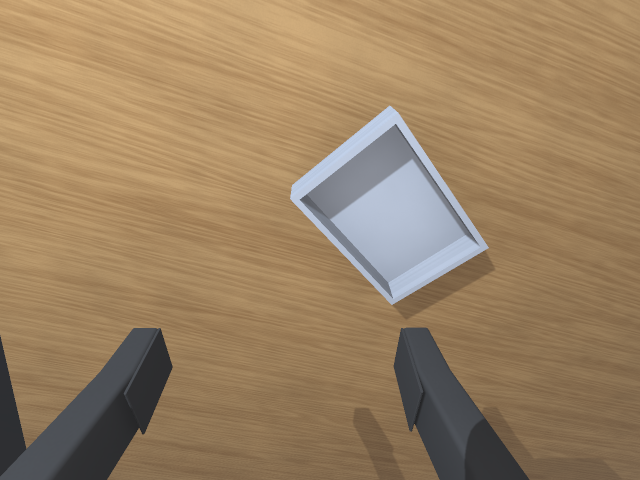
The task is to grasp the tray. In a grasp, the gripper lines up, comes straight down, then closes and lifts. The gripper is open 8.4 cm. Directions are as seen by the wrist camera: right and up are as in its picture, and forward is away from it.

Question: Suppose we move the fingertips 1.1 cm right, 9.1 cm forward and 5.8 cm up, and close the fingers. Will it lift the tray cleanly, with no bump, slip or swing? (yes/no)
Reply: yes
